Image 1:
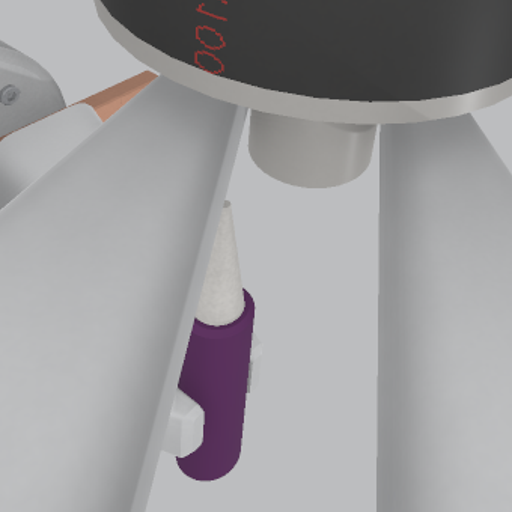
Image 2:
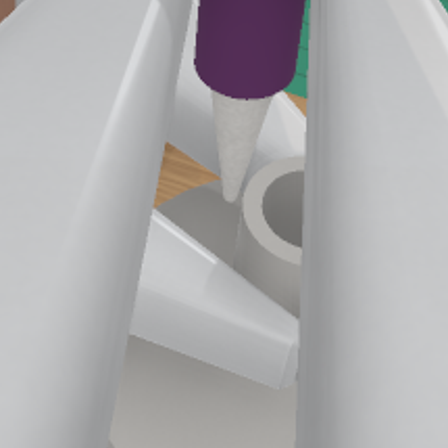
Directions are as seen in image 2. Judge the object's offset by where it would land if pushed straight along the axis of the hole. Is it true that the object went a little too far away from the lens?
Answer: No

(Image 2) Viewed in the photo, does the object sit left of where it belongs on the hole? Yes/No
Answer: Yes

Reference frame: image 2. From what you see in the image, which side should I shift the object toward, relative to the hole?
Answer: The right
